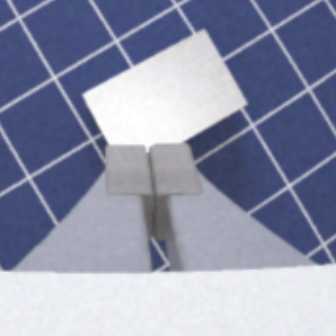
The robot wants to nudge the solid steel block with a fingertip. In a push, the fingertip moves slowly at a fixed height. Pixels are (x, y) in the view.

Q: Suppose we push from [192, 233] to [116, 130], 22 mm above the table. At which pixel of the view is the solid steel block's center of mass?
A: [163, 103]

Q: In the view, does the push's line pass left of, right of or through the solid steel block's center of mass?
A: Left of it

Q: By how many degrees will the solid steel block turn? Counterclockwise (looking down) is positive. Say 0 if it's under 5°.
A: -31
